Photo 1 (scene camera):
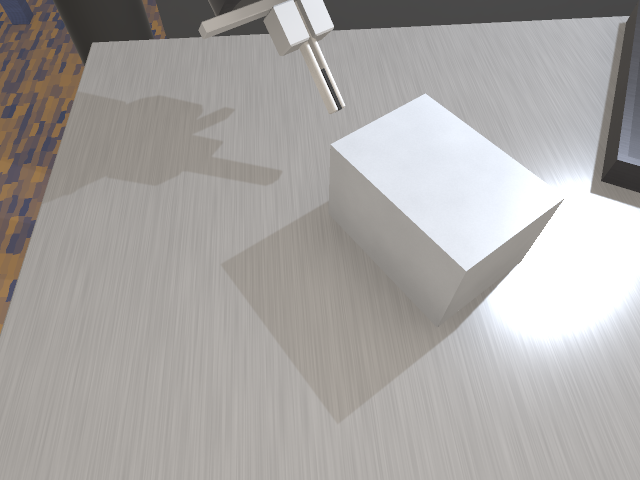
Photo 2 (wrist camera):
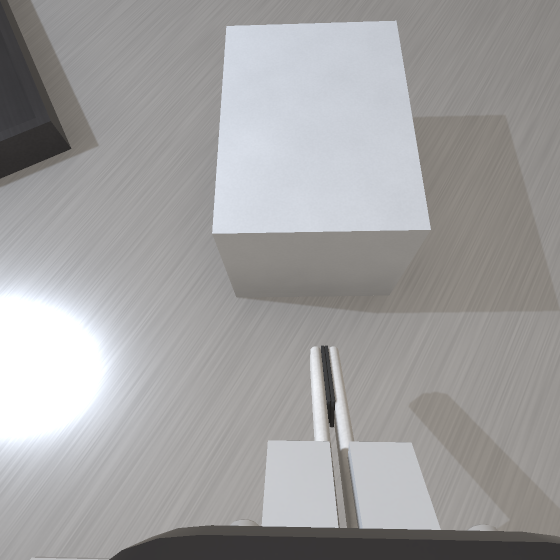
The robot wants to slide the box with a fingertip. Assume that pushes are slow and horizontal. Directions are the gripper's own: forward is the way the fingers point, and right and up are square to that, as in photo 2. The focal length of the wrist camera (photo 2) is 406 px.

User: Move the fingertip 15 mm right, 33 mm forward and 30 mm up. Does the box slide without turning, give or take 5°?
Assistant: No

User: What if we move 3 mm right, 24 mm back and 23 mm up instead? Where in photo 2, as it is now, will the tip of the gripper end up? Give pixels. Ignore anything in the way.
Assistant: (344, 338)

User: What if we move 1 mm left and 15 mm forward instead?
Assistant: (319, 332)
